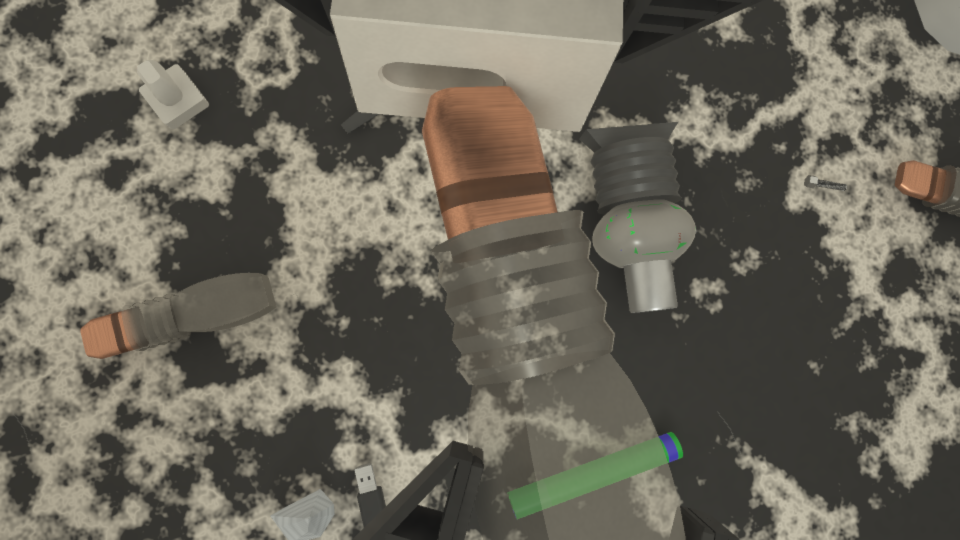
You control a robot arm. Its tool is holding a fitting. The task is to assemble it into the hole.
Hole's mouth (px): (442,81)
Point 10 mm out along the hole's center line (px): (437,137)
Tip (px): (471,94)
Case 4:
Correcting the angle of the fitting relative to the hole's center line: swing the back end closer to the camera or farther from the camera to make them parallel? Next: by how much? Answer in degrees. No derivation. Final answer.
7.3° closer
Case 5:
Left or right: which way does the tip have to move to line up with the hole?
Left
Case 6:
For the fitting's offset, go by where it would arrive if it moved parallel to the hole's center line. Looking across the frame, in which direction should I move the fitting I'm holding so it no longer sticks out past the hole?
To the left.
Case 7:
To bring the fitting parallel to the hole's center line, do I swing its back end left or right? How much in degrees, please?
18.3° left
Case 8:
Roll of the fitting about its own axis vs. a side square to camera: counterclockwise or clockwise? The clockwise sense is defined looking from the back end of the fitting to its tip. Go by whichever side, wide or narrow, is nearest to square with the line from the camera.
Clockwise
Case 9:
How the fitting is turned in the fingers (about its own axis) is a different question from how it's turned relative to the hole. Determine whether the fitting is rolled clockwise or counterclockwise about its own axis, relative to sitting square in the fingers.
Clockwise
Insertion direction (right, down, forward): [0.07, -0.97, 0.23]
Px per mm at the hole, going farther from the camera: 3.2
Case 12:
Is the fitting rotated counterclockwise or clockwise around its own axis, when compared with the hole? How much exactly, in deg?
24.7° clockwise
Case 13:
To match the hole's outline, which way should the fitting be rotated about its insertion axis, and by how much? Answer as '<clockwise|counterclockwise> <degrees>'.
counterclockwise 24.7
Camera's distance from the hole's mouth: 10.5 cm
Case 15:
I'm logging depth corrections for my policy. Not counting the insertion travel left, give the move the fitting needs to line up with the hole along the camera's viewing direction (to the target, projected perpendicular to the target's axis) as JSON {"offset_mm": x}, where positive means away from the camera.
{"offset_mm": 2.4}
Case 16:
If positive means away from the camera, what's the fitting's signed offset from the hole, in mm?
-2.4 mm
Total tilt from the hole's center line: 19.6°
